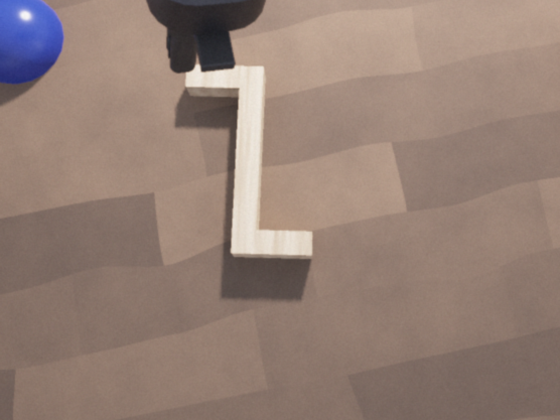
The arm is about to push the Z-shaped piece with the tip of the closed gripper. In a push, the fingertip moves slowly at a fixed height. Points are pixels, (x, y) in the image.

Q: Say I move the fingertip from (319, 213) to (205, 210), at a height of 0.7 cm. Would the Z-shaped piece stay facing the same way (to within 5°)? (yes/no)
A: no
